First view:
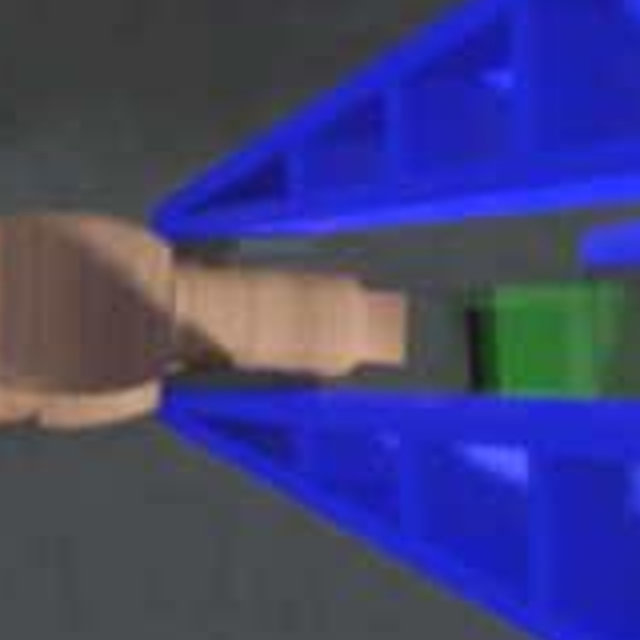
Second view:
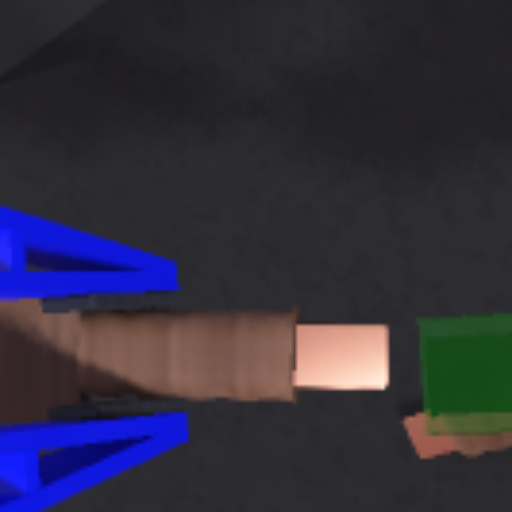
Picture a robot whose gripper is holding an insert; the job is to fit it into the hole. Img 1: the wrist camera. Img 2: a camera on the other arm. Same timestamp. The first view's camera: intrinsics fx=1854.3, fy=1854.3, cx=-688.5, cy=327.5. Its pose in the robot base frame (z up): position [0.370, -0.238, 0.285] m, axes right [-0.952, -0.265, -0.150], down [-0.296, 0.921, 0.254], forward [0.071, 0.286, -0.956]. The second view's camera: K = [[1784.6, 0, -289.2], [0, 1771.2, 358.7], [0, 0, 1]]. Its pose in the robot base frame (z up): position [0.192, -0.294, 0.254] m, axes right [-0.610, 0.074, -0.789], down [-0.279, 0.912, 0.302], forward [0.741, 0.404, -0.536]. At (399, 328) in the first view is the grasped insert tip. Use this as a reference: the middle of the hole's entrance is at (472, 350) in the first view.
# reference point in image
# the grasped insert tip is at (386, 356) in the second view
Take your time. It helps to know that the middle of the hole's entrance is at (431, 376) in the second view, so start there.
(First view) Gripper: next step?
Swing the insert's rear end 4° down in the image and 13° farther from the camera, pivoting on its tip. Shift the insert 2.3 mm down in the image and 2.9 mm closer to the camera. Then slide it straight in.
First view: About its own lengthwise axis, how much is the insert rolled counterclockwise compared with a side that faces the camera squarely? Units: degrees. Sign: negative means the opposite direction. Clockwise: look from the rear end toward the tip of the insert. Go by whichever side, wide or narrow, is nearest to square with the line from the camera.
4
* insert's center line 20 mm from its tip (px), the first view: (240, 316)
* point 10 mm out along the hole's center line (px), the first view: (376, 353)
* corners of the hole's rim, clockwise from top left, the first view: (462, 309), (479, 308), (483, 390), (466, 390)
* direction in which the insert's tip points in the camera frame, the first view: [0.93, 0.05, 0.36]
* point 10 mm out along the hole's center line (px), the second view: (330, 381)
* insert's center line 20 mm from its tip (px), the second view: (187, 354)
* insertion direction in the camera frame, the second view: [0.78, -0.06, -0.63]
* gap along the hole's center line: 5.1 mm
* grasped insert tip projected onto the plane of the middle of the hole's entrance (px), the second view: (438, 353)
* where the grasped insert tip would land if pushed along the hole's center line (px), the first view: (448, 326)
